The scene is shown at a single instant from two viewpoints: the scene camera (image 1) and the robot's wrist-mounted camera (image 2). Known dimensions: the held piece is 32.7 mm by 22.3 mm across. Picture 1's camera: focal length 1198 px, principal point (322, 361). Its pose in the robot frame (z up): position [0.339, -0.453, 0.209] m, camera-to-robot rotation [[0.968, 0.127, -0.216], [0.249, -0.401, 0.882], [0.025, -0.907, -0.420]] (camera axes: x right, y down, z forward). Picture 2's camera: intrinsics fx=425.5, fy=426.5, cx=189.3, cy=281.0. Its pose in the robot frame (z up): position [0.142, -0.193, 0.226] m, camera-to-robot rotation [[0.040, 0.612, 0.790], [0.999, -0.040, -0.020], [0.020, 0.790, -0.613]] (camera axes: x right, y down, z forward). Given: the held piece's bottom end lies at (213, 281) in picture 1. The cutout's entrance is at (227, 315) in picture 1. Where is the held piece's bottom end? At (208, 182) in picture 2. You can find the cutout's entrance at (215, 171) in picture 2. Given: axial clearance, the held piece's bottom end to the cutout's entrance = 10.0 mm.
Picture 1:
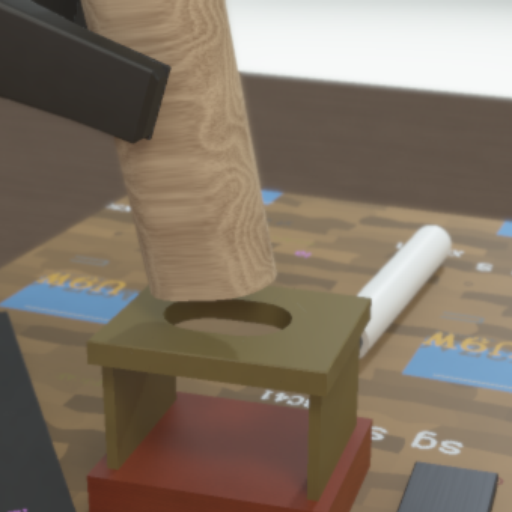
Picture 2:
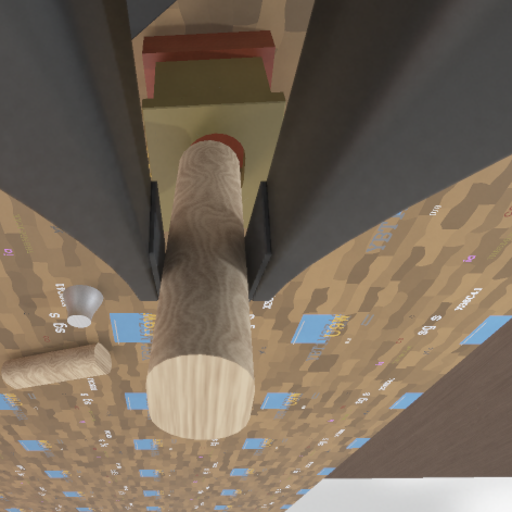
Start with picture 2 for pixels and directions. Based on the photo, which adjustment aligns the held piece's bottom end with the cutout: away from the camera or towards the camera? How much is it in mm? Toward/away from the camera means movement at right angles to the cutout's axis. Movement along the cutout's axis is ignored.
Away, 2.9 mm
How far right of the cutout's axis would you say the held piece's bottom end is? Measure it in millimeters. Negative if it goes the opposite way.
-2.9
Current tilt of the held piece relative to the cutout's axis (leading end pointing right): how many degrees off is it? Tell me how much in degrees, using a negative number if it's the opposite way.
3
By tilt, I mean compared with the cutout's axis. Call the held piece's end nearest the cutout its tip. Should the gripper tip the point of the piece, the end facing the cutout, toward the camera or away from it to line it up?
Toward the camera
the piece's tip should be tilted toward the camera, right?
yes
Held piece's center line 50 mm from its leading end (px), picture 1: (171, 84)
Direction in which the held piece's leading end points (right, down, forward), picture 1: [0.16, 0.89, 0.43]
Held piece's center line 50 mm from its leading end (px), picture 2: (204, 271)
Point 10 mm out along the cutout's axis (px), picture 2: (216, 188)
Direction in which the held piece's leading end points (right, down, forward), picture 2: [0.05, -0.68, 0.73]
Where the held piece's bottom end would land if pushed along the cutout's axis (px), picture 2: (207, 165)
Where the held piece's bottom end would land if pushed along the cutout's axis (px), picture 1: (213, 318)
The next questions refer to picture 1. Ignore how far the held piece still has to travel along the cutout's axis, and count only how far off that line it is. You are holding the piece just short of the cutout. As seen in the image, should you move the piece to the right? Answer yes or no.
Yes
